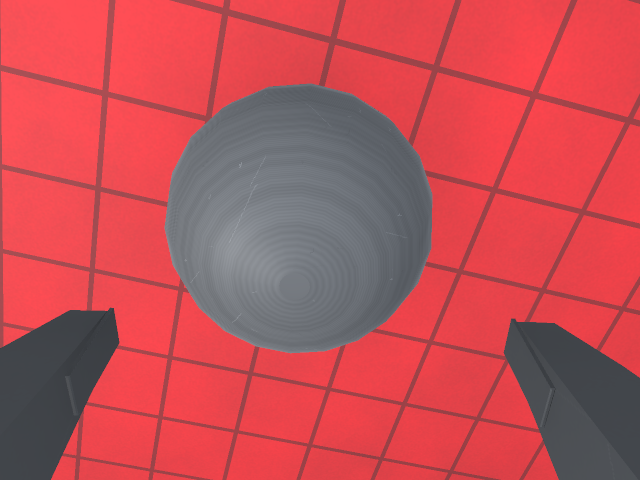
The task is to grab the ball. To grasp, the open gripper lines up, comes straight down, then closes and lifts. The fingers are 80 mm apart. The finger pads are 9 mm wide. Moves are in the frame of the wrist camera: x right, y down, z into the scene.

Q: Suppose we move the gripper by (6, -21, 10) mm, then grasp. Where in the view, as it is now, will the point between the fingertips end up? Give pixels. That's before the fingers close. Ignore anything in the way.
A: (338, 231)

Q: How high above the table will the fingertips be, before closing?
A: 19 mm

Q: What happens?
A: It's held firmly, and lifts cleanly.

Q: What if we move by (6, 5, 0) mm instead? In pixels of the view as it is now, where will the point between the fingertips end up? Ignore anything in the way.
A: (340, 357)

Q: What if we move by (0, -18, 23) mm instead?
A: (313, 244)

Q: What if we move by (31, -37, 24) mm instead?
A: (437, 166)

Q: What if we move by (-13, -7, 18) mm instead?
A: (257, 289)

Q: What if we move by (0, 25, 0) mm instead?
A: (312, 452)

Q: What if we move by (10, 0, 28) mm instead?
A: (354, 312)

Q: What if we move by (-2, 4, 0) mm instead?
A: (302, 350)
